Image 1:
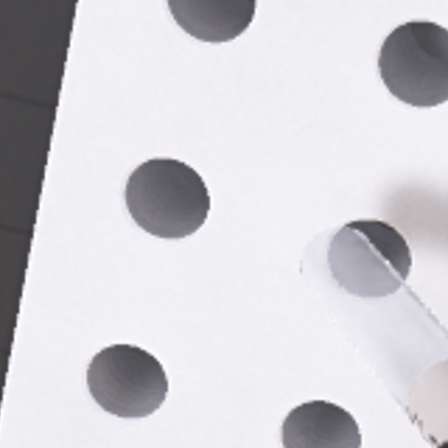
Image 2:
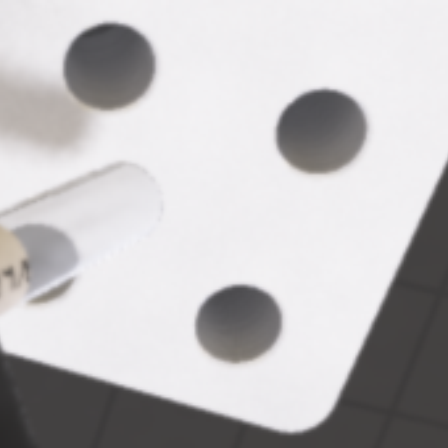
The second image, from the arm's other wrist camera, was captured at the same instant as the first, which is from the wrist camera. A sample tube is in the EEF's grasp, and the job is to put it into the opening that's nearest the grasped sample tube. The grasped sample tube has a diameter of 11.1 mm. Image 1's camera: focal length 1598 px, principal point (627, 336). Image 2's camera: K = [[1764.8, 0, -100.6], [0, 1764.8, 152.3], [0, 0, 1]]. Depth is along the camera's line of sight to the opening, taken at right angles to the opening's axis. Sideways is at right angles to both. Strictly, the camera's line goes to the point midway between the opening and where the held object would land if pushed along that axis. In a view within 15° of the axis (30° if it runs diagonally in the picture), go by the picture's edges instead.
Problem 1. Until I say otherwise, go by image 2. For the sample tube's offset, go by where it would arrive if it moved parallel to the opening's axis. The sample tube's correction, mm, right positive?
3.0 mm

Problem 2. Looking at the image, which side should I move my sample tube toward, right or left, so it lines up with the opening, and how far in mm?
Right, 3.0 mm

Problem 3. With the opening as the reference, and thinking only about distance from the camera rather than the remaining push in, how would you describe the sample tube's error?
Further from the camera than the target

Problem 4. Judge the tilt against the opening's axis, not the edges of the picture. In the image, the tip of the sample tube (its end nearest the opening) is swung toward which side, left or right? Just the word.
right

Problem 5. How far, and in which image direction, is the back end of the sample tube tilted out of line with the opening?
25° to the left

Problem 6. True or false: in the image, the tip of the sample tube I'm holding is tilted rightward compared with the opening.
True

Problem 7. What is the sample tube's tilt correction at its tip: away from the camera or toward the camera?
The tip needs 19° toward the camera.
